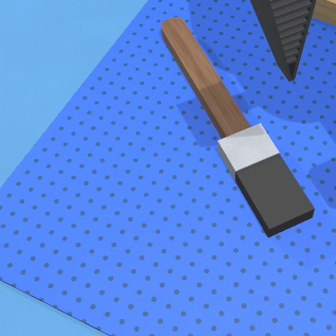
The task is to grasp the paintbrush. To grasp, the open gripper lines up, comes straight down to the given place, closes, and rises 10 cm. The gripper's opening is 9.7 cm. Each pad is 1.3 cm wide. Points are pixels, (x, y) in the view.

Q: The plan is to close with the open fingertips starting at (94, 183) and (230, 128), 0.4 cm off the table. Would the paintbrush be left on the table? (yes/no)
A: yes
